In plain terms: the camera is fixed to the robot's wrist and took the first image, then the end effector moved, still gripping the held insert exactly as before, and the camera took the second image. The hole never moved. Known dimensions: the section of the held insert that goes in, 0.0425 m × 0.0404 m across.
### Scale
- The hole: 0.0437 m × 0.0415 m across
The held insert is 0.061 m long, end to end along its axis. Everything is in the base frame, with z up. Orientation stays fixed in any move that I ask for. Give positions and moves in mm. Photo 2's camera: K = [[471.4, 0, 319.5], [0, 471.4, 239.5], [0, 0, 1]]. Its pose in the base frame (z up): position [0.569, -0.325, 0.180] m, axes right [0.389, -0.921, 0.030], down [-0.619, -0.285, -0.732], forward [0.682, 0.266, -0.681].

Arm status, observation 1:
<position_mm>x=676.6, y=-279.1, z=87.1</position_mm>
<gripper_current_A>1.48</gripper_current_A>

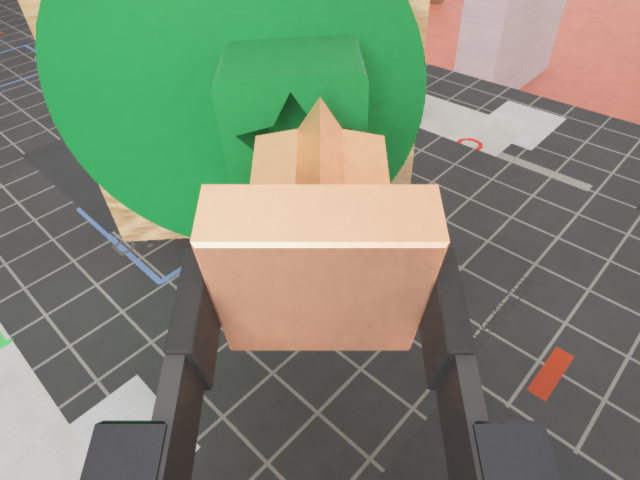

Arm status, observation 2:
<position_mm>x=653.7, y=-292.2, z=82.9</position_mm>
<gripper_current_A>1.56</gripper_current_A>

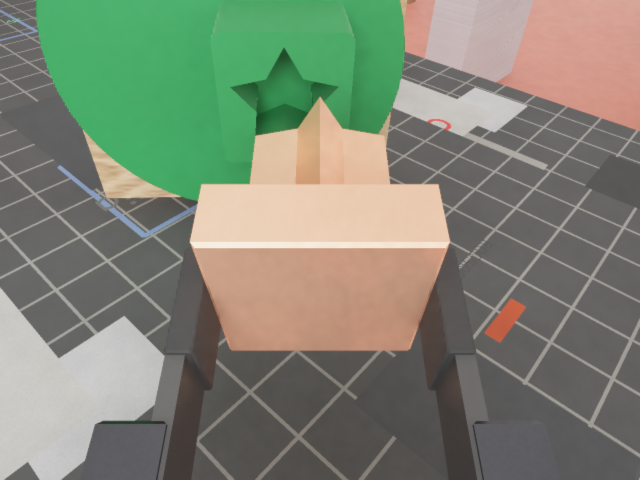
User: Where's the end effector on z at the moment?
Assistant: 82.9 mm
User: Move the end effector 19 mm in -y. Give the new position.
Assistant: x=653.7, y=-311.2, z=82.9
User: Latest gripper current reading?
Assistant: 1.56 A
